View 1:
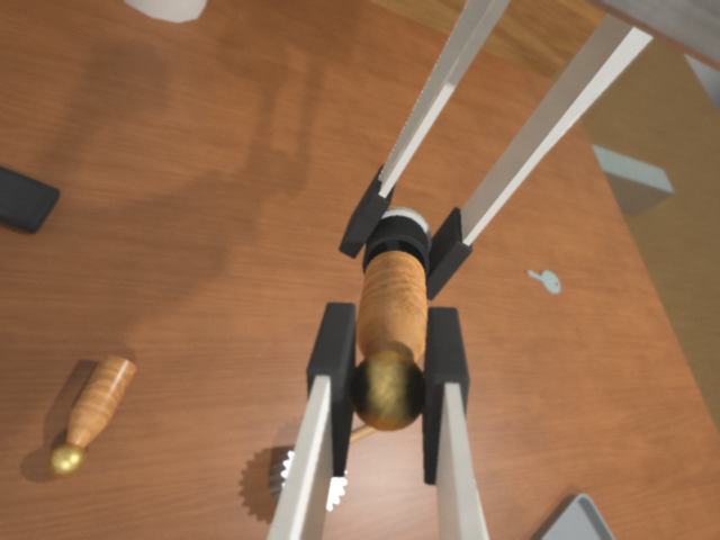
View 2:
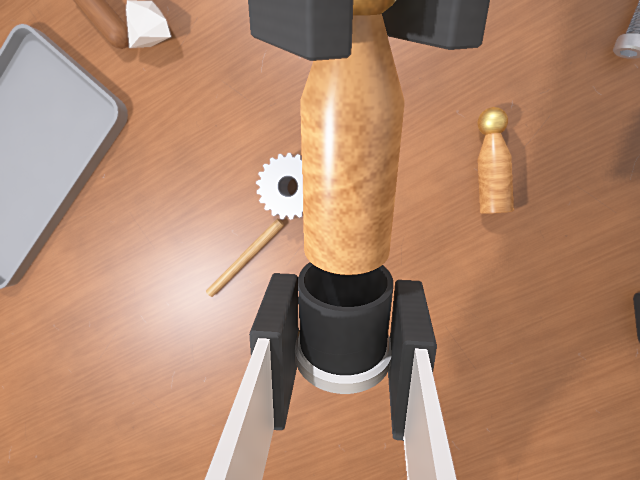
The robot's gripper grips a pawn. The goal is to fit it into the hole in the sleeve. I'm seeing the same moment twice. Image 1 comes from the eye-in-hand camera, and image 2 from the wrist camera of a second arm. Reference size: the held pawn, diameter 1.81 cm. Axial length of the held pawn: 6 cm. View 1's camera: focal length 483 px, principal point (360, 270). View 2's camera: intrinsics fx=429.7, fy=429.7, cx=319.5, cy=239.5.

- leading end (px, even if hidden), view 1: (394, 277)
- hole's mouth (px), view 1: (395, 266)
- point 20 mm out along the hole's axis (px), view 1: (393, 297)
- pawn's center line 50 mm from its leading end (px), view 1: (388, 384)
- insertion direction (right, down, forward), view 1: [0.09, -0.44, 0.90]
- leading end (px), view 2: (346, 250)
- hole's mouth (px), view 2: (345, 279)
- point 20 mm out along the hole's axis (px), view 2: (348, 198)
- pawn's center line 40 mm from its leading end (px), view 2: (354, 47)
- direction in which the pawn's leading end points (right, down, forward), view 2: [0.00, 0.85, 0.53]
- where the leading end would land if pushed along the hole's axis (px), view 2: (345, 279)
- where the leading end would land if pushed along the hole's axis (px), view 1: (395, 266)

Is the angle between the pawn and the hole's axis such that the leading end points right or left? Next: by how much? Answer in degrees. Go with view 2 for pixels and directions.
0°

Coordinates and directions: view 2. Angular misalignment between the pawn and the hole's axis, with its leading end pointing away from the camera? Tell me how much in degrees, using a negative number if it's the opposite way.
0

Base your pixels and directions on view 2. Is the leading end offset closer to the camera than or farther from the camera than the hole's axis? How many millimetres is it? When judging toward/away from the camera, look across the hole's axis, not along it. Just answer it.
0.0 mm

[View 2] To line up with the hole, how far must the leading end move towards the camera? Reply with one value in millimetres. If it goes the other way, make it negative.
0.0
